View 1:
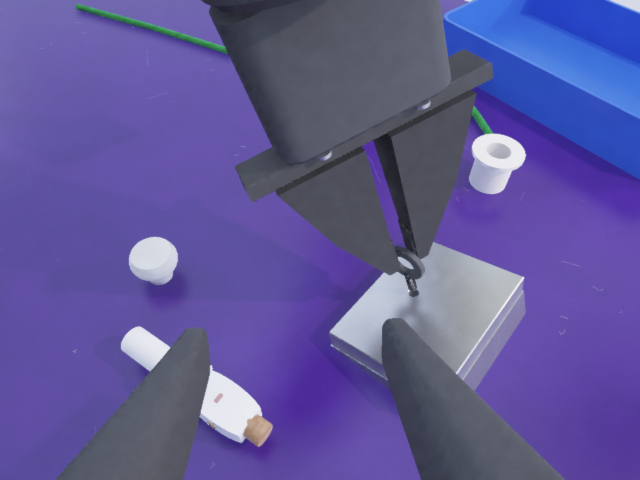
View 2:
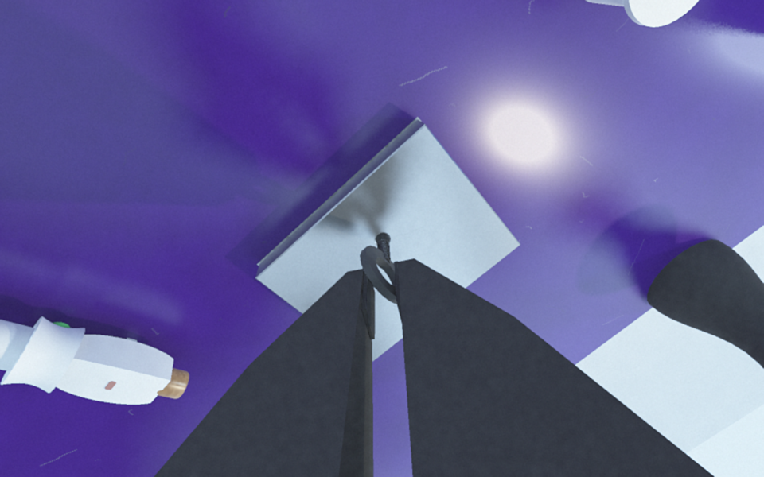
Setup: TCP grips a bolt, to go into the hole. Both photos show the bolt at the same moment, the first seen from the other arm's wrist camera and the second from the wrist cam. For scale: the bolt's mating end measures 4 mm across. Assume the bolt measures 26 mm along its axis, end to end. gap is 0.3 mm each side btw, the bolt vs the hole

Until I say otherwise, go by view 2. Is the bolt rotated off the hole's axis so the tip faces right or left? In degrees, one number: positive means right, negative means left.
8

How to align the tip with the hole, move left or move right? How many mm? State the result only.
right, 0.3 mm

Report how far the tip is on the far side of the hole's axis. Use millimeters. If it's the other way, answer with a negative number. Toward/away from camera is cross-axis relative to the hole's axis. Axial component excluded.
0.1
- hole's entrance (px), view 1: (413, 292)
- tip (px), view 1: (412, 288)
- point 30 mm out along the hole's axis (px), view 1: (409, 244)
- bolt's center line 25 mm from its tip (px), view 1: (401, 251)
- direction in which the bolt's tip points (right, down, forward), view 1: [0.31, 0.67, 0.67]
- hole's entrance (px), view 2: (382, 239)
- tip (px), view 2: (383, 244)
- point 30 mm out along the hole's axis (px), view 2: (400, 290)
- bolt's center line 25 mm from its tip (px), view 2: (384, 289)
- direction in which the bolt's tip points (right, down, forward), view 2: [-0.01, -0.45, 0.89]
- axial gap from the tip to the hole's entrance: 3.2 mm
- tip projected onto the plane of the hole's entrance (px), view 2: (381, 240)
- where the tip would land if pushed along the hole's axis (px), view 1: (413, 292)

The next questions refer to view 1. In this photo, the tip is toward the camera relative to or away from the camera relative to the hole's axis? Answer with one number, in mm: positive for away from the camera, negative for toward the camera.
-0.2
